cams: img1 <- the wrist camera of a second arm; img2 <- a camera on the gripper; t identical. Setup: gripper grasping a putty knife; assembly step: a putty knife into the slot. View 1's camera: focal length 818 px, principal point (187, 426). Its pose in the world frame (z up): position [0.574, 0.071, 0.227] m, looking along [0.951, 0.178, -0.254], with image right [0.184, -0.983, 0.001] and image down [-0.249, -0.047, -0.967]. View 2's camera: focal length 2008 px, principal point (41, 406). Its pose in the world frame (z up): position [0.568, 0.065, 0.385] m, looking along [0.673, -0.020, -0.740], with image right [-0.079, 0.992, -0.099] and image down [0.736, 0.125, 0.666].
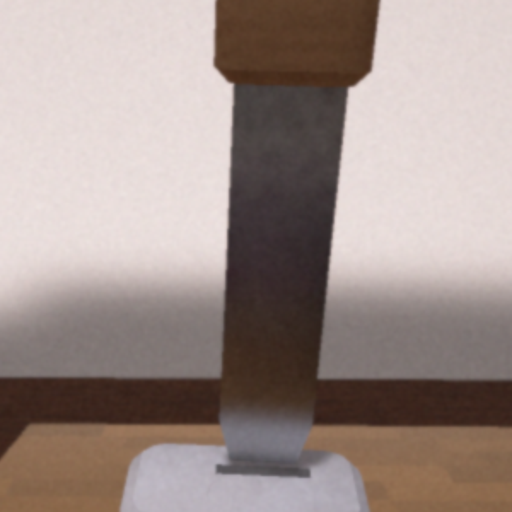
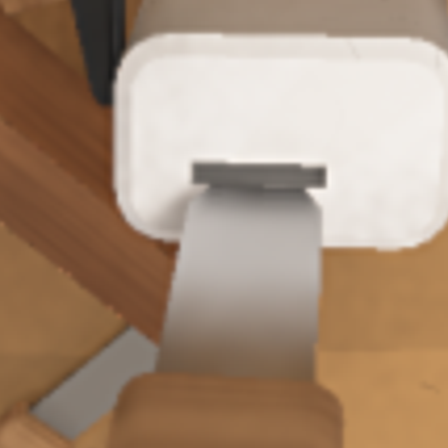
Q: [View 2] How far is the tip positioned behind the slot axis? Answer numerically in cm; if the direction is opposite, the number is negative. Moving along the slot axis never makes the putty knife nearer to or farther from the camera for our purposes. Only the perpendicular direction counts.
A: 0.2
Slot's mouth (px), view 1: (262, 471)
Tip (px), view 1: (262, 460)
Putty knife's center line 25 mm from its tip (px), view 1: (272, 328)
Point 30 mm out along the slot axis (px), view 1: (275, 309)
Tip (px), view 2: (258, 191)
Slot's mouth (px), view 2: (258, 174)
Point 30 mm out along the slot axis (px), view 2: (246, 269)
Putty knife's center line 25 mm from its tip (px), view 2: (248, 270)
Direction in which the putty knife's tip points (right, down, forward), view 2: [0.14, -0.44, 0.89]
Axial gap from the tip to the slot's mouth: 0.1 cm
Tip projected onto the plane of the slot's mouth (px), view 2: (258, 188)
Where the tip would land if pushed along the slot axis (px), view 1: (262, 465)
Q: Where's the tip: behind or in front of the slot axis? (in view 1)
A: Behind
